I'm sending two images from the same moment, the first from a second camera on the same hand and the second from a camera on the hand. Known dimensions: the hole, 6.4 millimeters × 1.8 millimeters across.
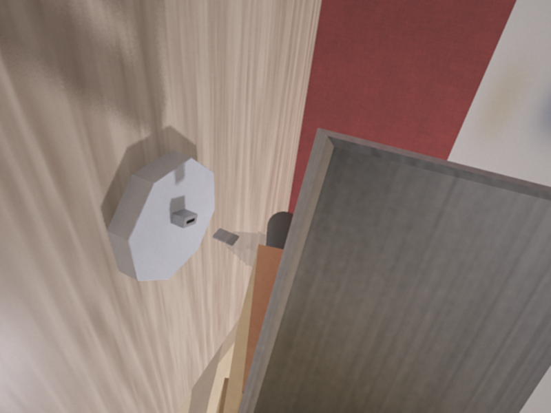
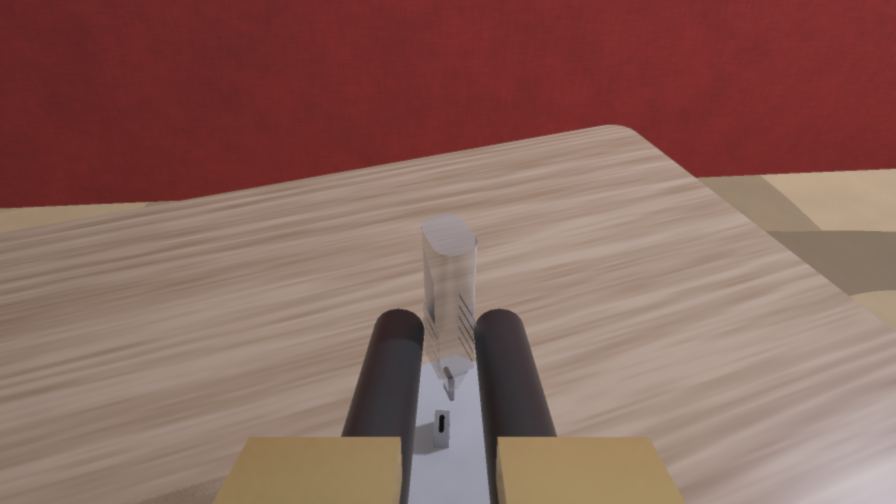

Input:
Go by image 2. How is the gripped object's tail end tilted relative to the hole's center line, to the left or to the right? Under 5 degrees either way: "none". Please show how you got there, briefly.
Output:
Leading end at (448, 393)
50 mm back along its center line: (448, 276)
If it were straight, that would be at (448, 276)
The difference has a component of 0.0 px to the right
At about 4.14 px/mm, that's 0.0 / 4.14 = 0.0 mm
Its tail end leans asin(0.0 / 50) = 0° that way
=> none

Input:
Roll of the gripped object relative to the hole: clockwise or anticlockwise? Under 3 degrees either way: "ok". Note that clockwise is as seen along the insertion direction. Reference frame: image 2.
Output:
anticlockwise

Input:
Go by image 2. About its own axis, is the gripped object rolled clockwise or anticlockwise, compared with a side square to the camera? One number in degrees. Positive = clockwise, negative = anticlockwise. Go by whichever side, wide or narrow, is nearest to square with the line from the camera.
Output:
-23

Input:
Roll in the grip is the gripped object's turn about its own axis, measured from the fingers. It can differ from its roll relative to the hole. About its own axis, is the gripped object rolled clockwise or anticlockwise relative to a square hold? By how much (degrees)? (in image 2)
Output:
anticlockwise, 23 degrees

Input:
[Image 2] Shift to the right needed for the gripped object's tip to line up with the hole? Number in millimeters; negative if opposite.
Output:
-2.4

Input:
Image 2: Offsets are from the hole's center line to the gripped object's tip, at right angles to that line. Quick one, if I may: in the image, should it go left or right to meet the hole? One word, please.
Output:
left

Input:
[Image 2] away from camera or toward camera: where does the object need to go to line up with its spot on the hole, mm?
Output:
toward camera, 3.5 mm

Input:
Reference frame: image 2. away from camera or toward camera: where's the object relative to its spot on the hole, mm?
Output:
away from camera, 3.5 mm
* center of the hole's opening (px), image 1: (190, 221)
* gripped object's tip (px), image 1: (216, 232)
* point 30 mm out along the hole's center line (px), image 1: (251, 246)
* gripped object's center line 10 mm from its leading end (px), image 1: (236, 241)
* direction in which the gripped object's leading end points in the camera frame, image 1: [-0.90, -0.33, 0.28]
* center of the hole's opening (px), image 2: (441, 423)
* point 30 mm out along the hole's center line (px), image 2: (440, 366)
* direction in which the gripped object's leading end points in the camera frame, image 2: [0.00, 0.75, 0.66]
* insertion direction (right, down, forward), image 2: [0.00, 0.75, 0.66]
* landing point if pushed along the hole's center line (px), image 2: (448, 413)
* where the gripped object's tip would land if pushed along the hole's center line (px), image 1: (194, 223)
